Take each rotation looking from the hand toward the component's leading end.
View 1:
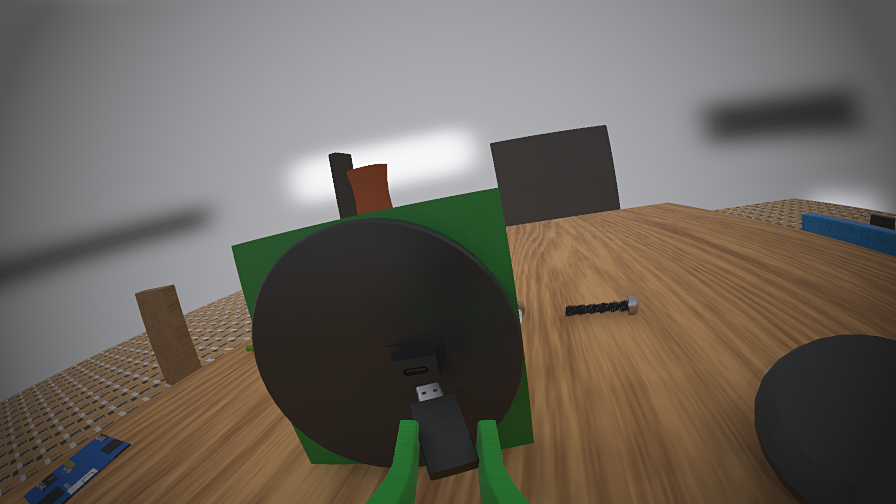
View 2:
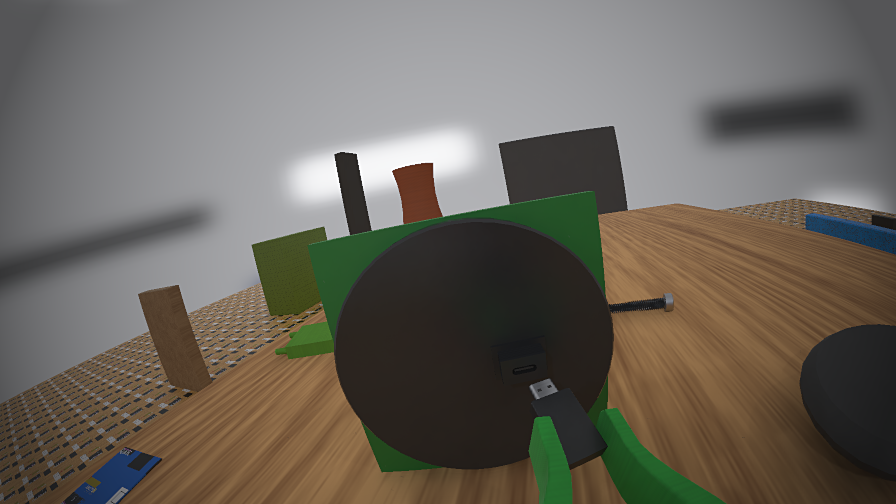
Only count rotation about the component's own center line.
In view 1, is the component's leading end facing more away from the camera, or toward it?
away
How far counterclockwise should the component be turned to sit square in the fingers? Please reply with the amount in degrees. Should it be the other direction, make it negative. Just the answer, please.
-5
